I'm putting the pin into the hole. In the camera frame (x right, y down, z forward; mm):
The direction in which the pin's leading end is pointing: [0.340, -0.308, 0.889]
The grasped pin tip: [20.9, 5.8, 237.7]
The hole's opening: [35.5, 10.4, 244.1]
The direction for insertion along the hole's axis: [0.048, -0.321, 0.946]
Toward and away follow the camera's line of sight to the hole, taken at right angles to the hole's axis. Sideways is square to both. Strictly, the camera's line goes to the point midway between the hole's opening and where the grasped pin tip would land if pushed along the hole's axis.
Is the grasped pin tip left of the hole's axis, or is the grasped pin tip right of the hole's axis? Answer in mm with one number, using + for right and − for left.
-12.8
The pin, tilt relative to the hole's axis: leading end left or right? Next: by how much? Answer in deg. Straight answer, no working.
17° right
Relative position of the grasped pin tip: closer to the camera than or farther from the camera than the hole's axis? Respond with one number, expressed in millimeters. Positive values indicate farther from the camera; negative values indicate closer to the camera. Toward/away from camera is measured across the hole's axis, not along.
-9.2
